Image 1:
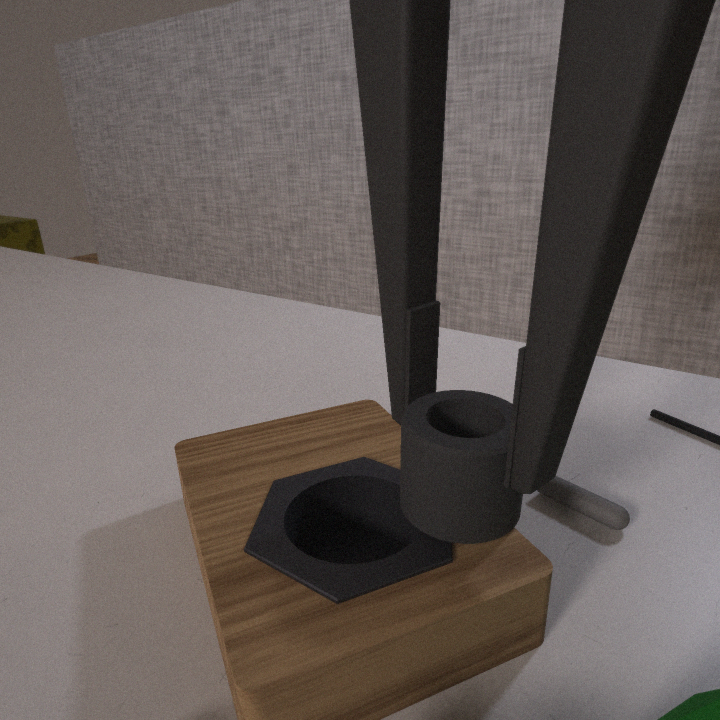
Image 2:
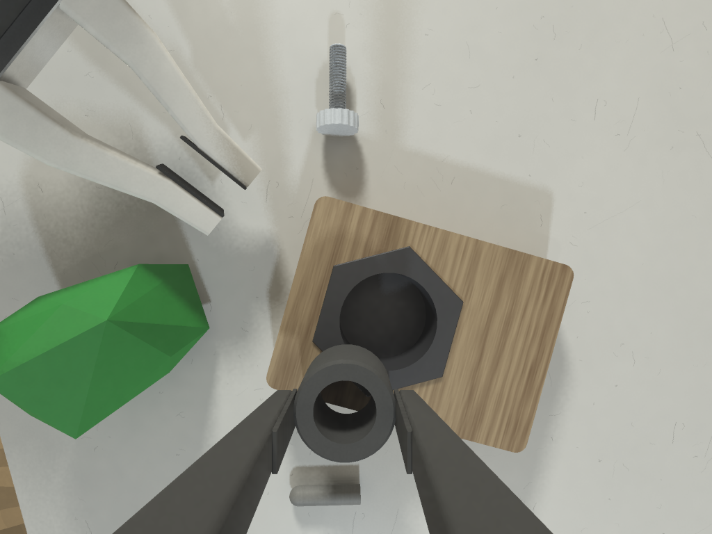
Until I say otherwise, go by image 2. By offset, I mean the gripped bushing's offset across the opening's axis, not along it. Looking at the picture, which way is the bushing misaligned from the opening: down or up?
Down
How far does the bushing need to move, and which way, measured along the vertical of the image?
27 mm toward the top
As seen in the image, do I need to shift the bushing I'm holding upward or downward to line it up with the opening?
upward
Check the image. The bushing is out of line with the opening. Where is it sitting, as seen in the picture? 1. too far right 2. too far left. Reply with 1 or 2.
2
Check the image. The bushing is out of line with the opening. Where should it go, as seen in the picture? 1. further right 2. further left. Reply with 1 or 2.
1
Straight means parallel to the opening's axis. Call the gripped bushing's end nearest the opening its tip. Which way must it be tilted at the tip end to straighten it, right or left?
left
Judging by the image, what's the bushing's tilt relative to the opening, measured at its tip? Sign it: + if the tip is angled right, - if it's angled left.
2.3°
